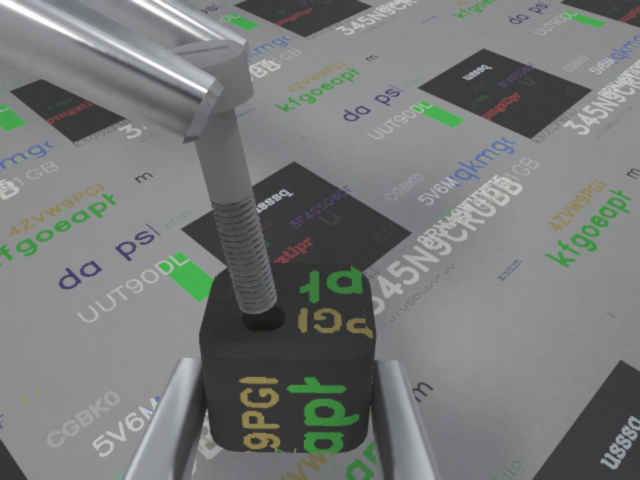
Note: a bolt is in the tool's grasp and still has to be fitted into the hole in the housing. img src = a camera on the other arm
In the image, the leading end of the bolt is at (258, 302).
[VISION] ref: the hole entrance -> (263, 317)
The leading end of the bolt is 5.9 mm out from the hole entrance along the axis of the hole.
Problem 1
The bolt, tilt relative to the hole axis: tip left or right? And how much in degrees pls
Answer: right, 9°

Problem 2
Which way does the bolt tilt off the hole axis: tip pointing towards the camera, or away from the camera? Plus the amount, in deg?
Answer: towards, 2°

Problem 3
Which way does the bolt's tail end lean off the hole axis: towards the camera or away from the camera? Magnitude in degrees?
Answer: away, 2°
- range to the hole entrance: 9.6 cm

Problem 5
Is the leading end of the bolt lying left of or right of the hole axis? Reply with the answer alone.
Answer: left

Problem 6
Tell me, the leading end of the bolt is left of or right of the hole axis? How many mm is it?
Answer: left, 0.7 mm
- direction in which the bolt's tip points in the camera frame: [0.14, 0.84, 0.52]

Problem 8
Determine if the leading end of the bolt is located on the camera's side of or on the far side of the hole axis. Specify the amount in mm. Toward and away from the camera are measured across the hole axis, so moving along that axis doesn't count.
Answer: camera's side, 3.5 mm

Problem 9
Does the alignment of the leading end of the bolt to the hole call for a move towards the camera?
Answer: no
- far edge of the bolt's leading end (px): (257, 291)
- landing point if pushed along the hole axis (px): (259, 332)
